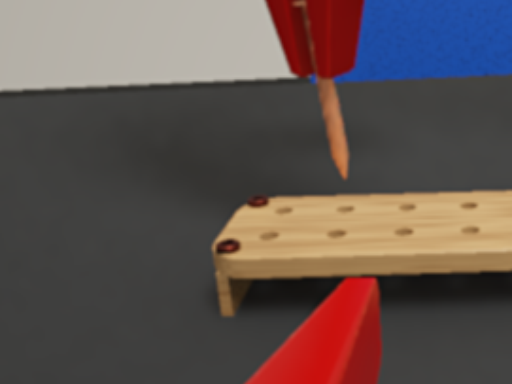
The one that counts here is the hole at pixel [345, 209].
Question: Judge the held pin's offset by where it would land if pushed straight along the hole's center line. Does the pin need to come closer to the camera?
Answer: Yes.
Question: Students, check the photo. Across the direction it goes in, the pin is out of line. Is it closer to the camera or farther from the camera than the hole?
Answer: Farther
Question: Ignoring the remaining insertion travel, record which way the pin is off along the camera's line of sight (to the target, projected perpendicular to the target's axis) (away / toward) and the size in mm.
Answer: Away, 7.3 mm
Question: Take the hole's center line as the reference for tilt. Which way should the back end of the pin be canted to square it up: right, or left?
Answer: It should be canted right.
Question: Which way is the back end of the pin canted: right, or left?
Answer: It's canted left.
